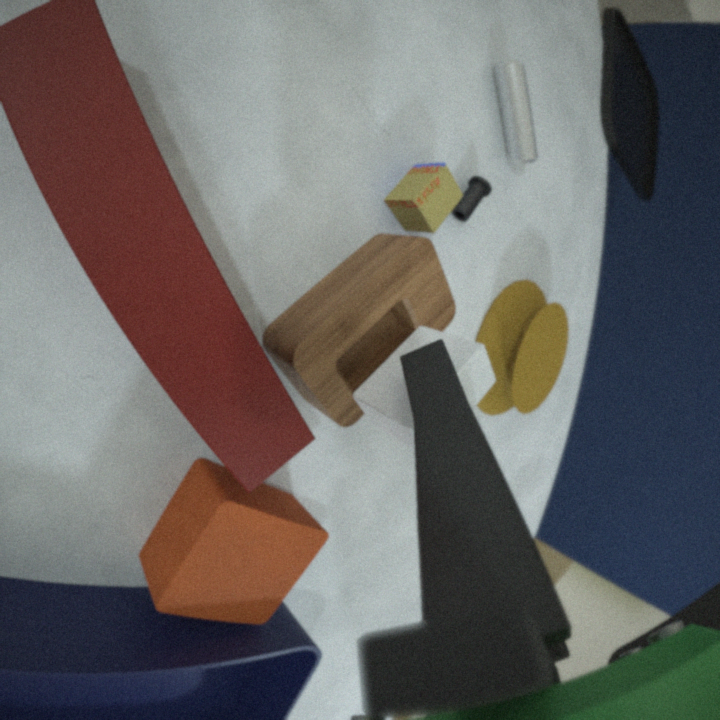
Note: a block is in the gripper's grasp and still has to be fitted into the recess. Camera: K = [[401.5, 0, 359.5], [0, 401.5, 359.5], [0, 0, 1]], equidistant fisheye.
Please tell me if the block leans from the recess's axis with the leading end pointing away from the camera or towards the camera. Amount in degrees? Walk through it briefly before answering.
Leading end at [397, 375]
10 mm back along its center line: [420, 385]
If it were straight, that would be at [420, 386]
The difference has a component of 0.8 px towards the camera
At about 2.24 px/mm, that's 0.8 / 2.24 = 0.4 mm
Its back end leans asin(0.4 / 10) = 2° that way, so its leading end points away from the camera
=> Away, 2°

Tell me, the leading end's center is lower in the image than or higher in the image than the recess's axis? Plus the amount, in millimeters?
Lower, 5.7 mm

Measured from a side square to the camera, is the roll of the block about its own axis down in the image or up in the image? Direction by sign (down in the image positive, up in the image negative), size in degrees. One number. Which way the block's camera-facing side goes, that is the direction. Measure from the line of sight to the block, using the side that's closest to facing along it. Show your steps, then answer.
Across its leading end, its midline runs from [363, 409] to [427, 342]
Square to the camera, that would run from [376, 419] to [416, 330]
So it's rolled about 27° up in the image
=> -27

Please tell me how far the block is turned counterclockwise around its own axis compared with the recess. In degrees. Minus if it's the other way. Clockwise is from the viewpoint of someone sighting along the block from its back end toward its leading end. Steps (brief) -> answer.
Across its leading end, its midline runs from [363, 409] to [427, 342]
Matched to the recess, that would run from [363, 409] to [427, 342]
So it's rolled about 0°
=> 0

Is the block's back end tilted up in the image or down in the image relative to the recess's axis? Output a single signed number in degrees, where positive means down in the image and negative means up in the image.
-1

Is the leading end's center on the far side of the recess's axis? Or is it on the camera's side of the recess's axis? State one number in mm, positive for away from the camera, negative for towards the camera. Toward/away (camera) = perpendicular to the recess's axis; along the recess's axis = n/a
-2.9
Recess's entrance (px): [382, 348]
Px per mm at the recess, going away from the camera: 2.2
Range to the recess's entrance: 13.0 cm
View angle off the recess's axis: 44°
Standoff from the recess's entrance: 13.5 mm
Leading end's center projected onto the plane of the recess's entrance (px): [368, 361]
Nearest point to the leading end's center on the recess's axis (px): [410, 360]
